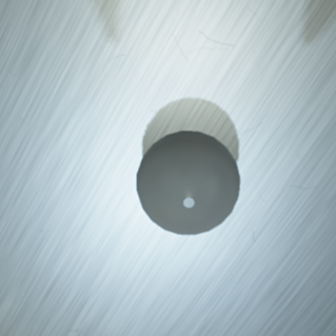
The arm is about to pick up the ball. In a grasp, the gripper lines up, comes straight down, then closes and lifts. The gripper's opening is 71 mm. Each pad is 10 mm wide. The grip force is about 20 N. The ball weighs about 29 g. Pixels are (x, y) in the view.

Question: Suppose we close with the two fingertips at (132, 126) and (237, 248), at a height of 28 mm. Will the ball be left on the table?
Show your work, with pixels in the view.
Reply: Way in: clear.
The fingers overlap it by 17 mm from their tips.
Width at the pads: 43 mm
Once gripped, the pads press on it about 10° from head-on.
Weight: about 29 g
Center of mass: (188, 183), 1 mm horizontally from the middle of where it's gripped
The pads can hold that.
Answer: No.
